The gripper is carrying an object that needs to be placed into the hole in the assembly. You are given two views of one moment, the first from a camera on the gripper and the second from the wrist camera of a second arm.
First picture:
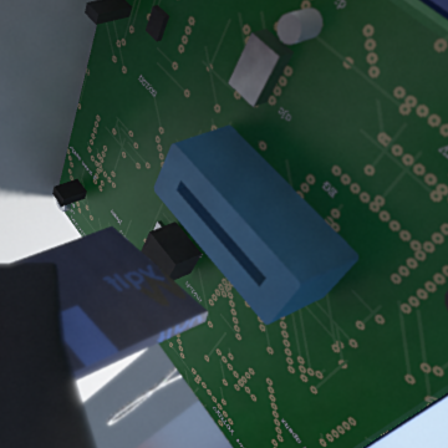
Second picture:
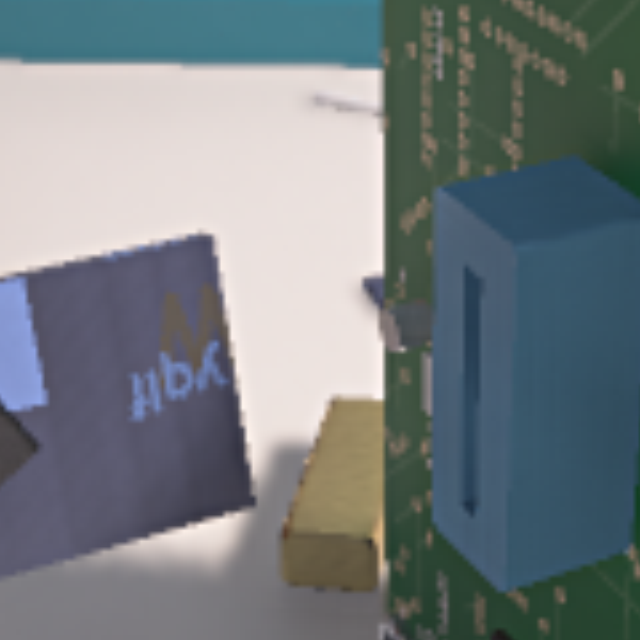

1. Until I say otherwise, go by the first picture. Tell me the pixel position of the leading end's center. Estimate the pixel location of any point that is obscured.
(156, 269)
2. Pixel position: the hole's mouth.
(218, 231)
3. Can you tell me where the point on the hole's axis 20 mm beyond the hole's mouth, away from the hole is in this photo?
(129, 267)
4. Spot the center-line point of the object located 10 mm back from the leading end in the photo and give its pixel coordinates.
(105, 290)
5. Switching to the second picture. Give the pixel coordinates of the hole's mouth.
(470, 396)
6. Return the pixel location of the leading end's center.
(232, 371)
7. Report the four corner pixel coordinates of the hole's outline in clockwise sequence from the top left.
(464, 264), (481, 278), (475, 519), (460, 503)
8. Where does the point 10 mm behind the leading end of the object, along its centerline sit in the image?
(119, 400)
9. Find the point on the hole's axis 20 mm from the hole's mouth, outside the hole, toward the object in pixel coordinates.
(264, 455)
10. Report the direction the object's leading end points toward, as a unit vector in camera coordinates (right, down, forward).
[0.87, -0.25, 0.42]
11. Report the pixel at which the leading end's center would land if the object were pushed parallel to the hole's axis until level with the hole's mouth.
(438, 317)
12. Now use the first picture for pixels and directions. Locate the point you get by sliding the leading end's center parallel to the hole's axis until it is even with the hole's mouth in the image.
(249, 231)
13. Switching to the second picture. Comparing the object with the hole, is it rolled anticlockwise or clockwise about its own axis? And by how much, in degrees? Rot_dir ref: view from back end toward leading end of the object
Anticlockwise, 15°
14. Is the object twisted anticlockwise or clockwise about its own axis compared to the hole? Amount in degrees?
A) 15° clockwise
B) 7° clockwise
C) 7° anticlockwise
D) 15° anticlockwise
D
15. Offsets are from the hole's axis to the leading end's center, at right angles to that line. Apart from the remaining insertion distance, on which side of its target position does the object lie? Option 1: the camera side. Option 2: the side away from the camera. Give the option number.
2
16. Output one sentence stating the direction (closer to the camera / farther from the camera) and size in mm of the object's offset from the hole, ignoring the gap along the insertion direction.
The object is 2.1 mm farther from the camera.
